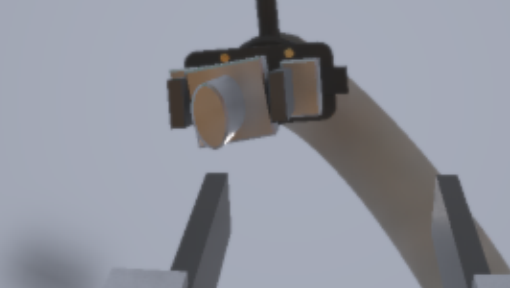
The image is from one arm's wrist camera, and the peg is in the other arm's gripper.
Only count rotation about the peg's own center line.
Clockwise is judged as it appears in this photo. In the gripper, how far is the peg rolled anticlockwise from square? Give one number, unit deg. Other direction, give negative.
6

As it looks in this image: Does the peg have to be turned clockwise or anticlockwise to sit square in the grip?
Clockwise

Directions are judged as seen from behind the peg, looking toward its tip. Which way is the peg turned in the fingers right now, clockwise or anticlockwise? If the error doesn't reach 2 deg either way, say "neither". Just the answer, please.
Clockwise
